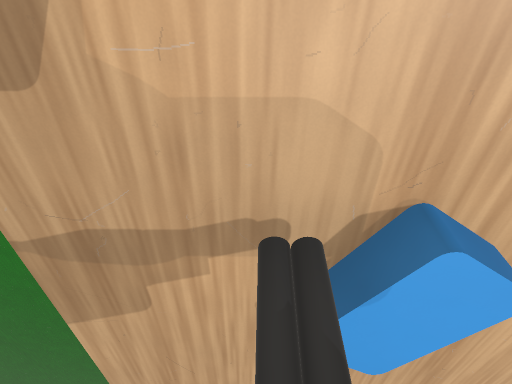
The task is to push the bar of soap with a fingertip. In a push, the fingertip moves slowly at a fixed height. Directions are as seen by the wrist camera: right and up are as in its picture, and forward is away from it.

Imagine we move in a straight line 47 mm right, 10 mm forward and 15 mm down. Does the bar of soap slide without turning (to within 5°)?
No.
